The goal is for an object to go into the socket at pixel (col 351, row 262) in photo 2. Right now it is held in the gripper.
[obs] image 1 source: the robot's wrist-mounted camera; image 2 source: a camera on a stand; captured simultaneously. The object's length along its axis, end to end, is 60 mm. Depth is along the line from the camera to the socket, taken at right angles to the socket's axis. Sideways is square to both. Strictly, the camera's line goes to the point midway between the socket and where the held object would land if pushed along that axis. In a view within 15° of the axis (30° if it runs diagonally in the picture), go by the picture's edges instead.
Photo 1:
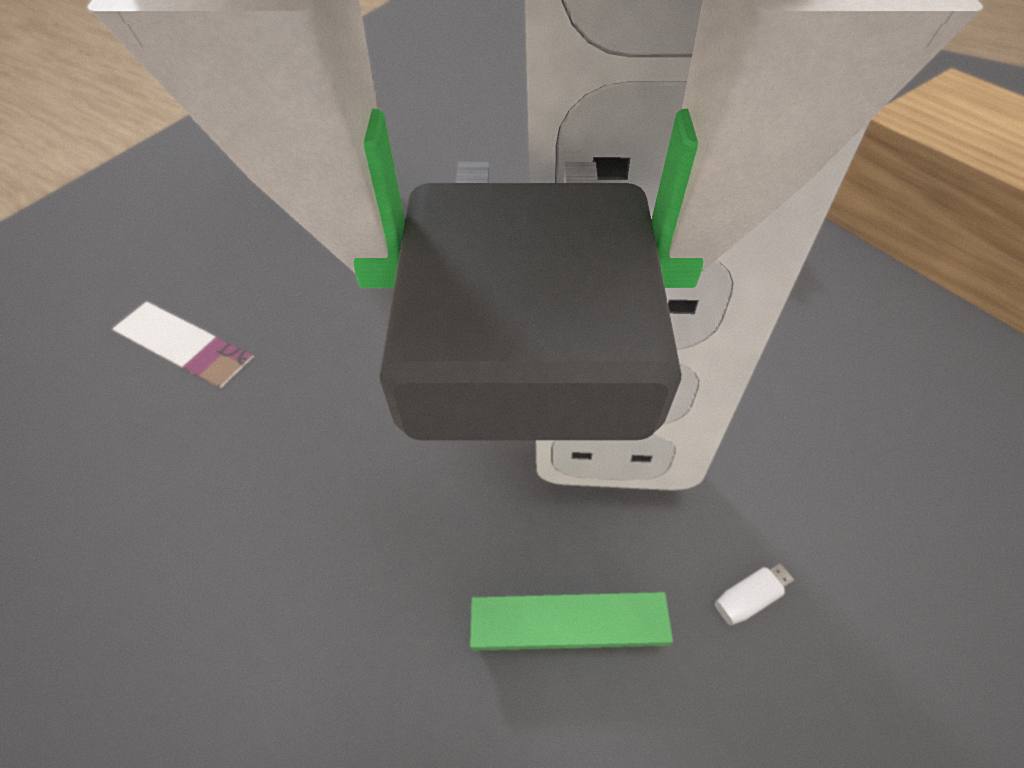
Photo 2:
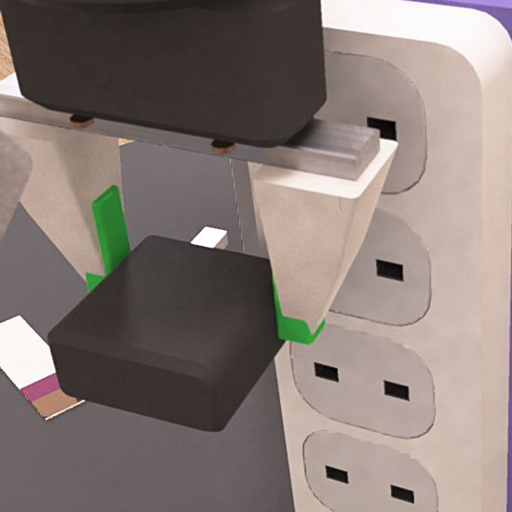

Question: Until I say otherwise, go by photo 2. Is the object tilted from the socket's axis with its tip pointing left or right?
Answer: left

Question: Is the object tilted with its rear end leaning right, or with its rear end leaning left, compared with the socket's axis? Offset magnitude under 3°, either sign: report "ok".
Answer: right

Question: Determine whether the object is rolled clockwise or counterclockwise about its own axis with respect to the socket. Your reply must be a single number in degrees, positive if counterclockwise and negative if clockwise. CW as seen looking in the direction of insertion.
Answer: -2.3

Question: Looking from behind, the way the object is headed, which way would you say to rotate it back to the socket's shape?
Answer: Counterclockwise.

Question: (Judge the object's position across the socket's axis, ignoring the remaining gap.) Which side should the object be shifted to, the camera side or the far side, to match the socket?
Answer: The camera side, 17.9 mm.

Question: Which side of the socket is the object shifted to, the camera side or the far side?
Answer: The far side, 17.9 mm.
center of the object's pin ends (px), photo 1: [526, 169]
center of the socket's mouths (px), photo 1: [664, 169]
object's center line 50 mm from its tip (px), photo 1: [529, 359]
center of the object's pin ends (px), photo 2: [254, 242]
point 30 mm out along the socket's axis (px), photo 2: [294, 327]
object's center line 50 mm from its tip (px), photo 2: [155, 358]
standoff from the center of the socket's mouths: 1.2 mm
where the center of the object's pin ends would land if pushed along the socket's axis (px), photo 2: [256, 239]
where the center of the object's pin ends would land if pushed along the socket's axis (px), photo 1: [526, 165]

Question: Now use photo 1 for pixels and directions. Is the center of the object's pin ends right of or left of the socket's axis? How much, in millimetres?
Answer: left, 28.4 mm
